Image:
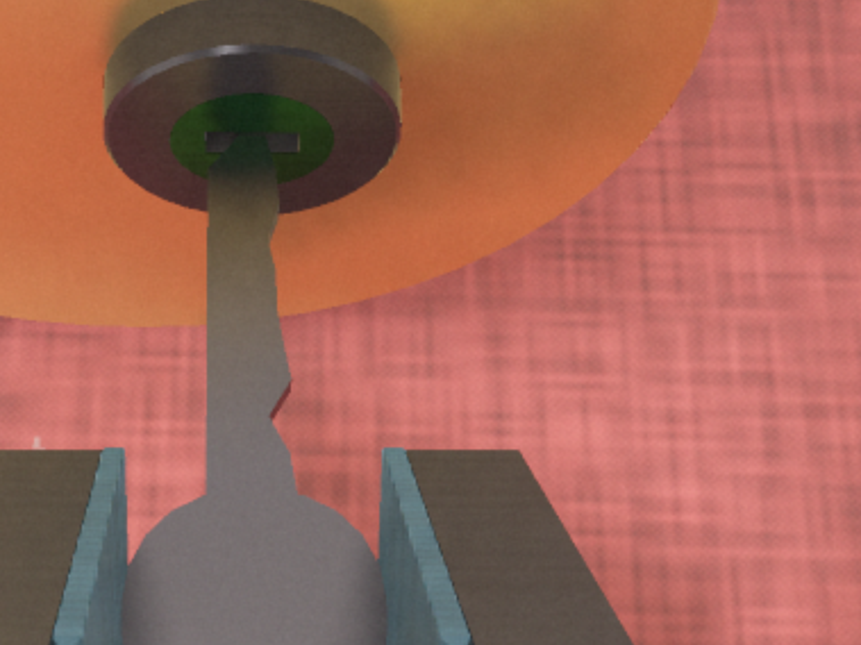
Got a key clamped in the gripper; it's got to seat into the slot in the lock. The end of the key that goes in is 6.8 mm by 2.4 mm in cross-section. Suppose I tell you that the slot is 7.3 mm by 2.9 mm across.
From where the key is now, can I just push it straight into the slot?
Yes. It's lined up and straight, so guide it straight in.
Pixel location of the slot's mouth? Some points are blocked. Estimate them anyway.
(251, 142)
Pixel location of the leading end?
(252, 144)
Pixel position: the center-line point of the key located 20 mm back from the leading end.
(253, 380)
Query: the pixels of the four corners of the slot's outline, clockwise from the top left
(204, 131), (299, 131), (298, 152), (205, 152)
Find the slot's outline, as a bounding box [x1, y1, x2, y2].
[204, 131, 299, 152]
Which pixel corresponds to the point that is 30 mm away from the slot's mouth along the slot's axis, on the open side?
(252, 506)
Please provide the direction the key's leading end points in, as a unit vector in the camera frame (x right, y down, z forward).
[0.00, -0.96, 0.29]
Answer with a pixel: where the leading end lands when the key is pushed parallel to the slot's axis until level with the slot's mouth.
(252, 142)
